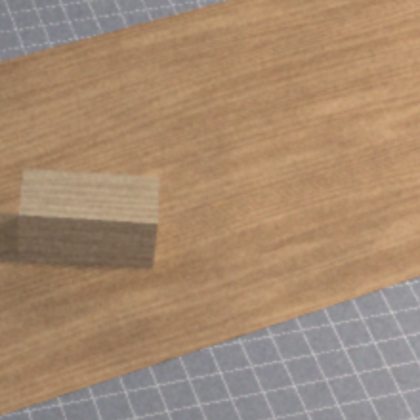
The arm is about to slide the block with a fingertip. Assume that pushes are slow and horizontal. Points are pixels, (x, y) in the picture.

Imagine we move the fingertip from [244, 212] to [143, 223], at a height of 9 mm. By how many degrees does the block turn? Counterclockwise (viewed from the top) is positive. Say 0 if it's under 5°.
0
